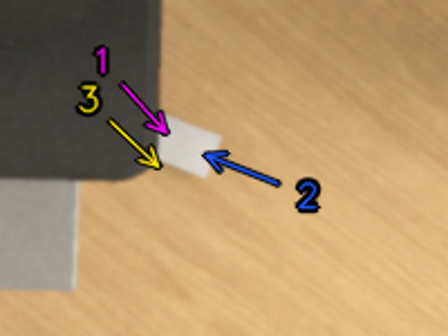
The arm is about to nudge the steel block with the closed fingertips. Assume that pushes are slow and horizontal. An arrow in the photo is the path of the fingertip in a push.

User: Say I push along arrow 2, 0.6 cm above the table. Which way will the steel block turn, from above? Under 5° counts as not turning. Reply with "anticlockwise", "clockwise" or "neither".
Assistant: neither
